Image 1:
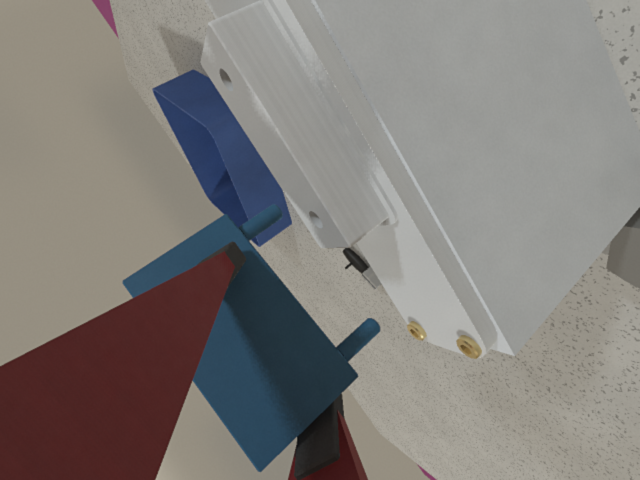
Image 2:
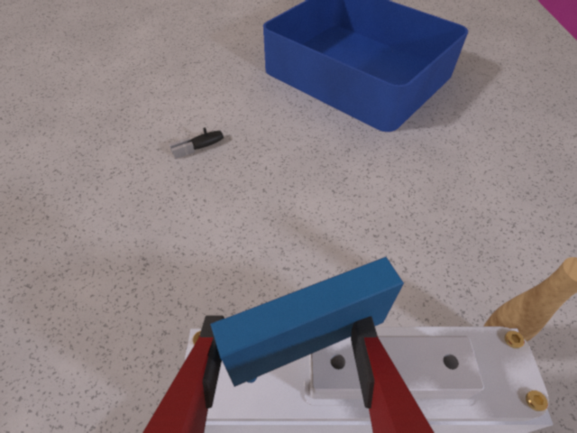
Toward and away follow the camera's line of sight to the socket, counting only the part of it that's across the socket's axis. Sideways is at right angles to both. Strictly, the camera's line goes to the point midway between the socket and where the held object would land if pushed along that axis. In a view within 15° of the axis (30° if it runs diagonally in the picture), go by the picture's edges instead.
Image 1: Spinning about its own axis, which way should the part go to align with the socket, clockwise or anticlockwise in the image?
It should go clockwise.

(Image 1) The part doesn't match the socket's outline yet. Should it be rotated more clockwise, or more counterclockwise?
It should be rotated more clockwise.

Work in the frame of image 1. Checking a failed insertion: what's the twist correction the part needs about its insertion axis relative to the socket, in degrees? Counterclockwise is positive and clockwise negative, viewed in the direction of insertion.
-23°

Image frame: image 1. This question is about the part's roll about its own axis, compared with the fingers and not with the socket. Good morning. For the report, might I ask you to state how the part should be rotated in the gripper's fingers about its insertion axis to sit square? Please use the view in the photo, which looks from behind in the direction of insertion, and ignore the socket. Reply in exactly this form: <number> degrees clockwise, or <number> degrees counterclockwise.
23 degrees clockwise

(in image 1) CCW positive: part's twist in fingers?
+23°

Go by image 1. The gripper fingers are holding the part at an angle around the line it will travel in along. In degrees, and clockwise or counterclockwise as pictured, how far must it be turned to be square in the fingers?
23 degrees, clockwise

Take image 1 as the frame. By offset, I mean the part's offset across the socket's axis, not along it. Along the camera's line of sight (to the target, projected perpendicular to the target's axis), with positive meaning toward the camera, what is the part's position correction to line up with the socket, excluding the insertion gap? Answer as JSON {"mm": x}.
{"mm": 5.1}

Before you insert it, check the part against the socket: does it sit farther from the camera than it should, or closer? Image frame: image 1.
Farther

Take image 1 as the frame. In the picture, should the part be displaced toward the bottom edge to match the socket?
No

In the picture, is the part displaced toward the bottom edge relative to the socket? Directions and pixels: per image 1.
Yes
